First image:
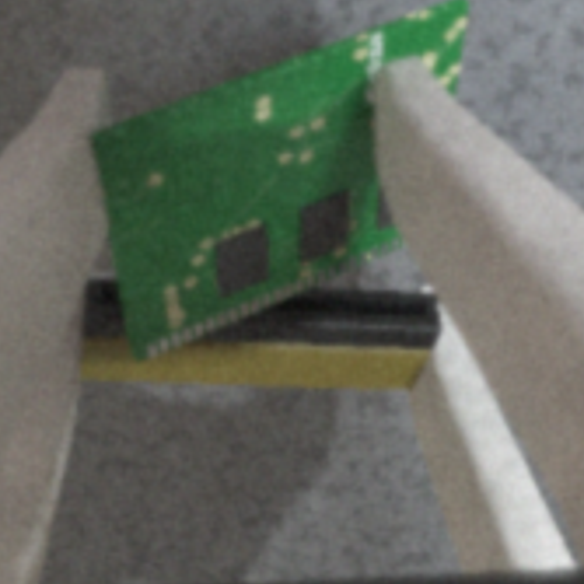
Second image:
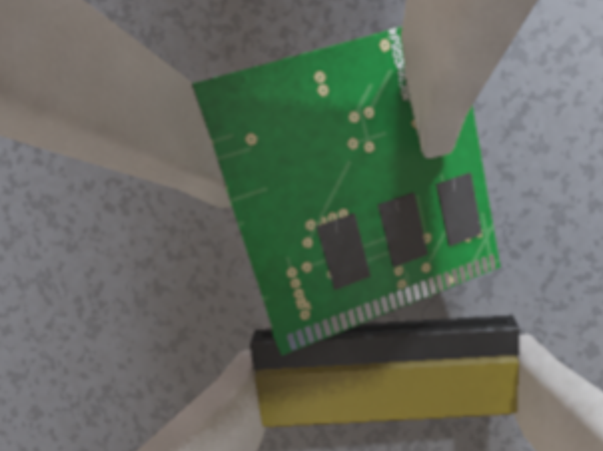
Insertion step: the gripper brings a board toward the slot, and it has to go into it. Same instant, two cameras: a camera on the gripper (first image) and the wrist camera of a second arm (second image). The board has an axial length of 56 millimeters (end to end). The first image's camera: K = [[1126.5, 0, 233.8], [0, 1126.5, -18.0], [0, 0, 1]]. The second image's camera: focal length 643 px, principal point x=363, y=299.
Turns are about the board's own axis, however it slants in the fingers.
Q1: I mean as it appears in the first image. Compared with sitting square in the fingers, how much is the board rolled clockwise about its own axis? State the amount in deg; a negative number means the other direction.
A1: -23
